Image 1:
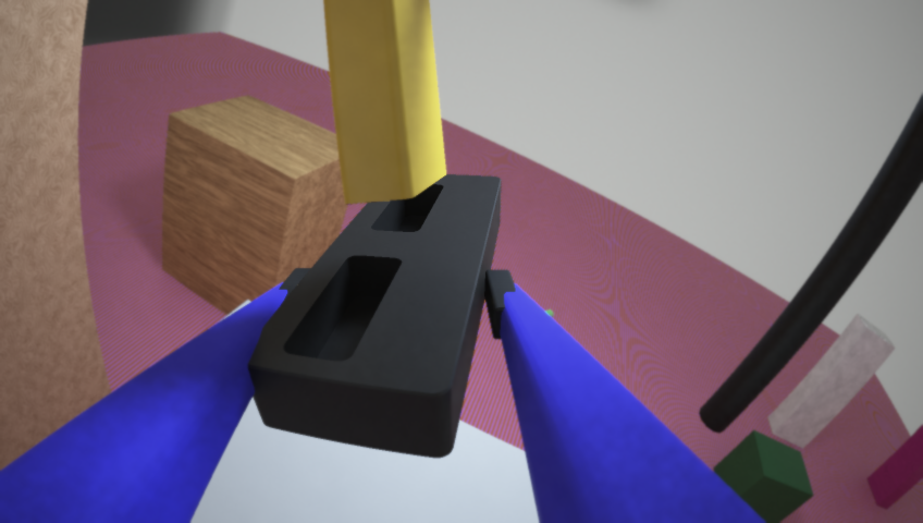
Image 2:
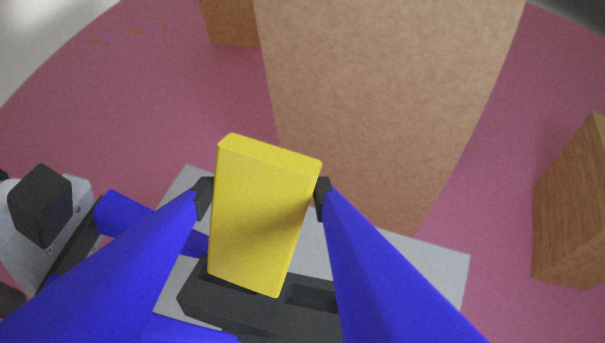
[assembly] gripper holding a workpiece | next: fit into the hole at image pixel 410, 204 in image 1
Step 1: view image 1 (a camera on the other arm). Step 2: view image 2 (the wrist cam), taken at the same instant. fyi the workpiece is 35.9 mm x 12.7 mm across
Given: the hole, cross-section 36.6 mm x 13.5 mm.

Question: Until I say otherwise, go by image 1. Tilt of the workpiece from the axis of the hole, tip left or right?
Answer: Right
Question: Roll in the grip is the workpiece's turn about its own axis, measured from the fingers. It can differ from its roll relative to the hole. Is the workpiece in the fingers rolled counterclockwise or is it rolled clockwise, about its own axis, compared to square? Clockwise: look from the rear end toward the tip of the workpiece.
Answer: Clockwise
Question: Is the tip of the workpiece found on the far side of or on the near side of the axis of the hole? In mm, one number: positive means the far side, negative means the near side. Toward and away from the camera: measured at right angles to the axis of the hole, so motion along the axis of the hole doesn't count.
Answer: -36.5
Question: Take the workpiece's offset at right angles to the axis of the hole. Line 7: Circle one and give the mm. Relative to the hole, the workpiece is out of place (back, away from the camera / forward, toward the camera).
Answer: Forward, toward the camera, 36.5 mm
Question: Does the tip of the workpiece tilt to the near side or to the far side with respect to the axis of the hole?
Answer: Near side
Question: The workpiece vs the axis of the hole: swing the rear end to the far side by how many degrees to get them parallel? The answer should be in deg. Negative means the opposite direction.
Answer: -13
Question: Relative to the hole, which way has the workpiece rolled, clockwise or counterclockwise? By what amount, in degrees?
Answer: 2° counterclockwise
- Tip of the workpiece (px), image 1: [402, 186]
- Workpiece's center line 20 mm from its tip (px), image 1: [392, 89]
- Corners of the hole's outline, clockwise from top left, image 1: [404, 183], [444, 184], [418, 232], [368, 229]
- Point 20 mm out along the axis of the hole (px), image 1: [407, 137]
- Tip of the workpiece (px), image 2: [245, 276]
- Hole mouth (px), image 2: [320, 299]
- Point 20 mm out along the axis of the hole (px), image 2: [322, 277]
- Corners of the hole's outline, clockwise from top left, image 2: [289, 282], [356, 295], [353, 317], [282, 302]
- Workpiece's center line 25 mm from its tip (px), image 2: [252, 240]
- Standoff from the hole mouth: 18.6 mm
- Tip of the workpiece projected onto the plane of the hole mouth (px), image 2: [249, 297]
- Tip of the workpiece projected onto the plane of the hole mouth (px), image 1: [408, 266]
